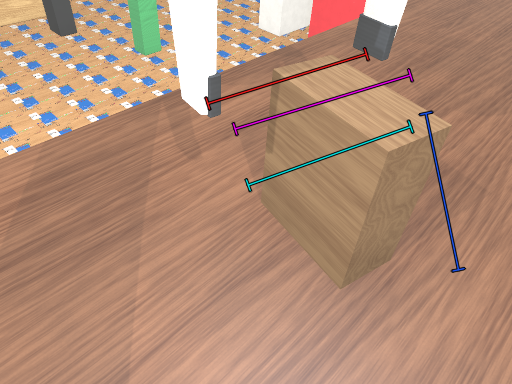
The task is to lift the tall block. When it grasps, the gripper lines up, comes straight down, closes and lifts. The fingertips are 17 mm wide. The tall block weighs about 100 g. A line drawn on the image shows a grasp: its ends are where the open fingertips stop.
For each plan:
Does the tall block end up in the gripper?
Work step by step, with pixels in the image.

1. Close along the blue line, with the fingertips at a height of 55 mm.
Open fingertips: (458, 269) and (425, 113)
Way in: clear.
The fingers overlap it by 23 mm from their tips.
They meet a corner or a slope.
That's too steep for friction to hold.
Answer: No.
